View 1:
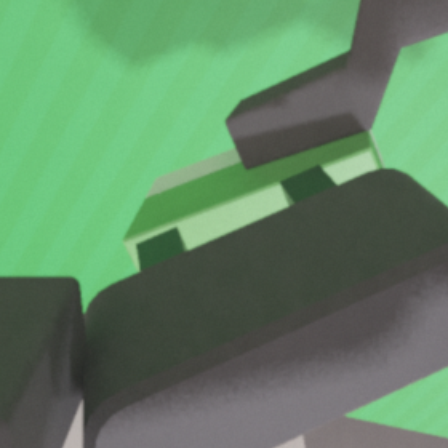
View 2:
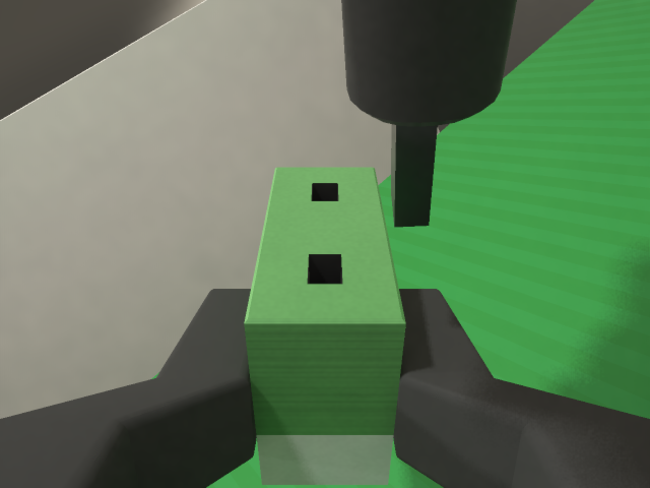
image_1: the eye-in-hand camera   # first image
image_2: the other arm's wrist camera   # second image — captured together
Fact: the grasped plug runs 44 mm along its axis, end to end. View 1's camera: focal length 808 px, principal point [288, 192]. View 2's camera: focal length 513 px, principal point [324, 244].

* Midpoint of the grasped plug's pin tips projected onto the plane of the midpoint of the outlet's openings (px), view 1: [239, 188]

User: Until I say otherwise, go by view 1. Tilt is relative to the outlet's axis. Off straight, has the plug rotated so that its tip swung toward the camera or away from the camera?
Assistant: Away from the camera

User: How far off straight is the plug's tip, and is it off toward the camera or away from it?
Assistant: 4°, away from the camera
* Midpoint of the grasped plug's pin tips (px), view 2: [401, 155]
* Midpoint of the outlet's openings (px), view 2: [324, 225]
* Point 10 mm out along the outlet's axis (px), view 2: [324, 162]

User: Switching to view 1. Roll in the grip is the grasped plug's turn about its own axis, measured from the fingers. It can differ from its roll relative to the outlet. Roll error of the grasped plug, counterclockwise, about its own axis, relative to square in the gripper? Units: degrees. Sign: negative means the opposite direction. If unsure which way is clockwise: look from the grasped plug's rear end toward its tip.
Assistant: 20

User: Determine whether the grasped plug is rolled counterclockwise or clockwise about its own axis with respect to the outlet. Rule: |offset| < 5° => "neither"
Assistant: neither

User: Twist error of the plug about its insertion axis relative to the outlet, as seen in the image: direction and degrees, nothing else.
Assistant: clockwise 2°
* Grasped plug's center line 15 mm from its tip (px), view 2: [404, 50]
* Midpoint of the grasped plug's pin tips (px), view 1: [232, 214]
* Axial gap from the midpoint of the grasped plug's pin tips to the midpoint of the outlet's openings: 10.9 mm
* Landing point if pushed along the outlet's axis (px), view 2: [395, 225]
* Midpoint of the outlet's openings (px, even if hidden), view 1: [265, 245]
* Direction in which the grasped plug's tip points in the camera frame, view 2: [0.09, 0.68, 0.72]

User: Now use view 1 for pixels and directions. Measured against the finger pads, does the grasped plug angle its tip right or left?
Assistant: Left
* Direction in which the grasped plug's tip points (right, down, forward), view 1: [-0.23, -0.32, 0.92]

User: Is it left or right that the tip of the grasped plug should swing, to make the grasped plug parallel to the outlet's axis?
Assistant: Right

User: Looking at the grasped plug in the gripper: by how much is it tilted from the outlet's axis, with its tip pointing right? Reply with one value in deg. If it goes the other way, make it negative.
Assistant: -15
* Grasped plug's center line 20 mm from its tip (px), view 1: [261, 272]
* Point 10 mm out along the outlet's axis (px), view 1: [261, 273]

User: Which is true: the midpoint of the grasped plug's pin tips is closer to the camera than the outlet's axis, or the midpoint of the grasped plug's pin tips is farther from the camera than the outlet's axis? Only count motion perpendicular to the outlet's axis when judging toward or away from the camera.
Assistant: Closer

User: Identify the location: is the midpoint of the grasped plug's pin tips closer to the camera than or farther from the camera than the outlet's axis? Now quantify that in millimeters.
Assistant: 8.8 mm closer
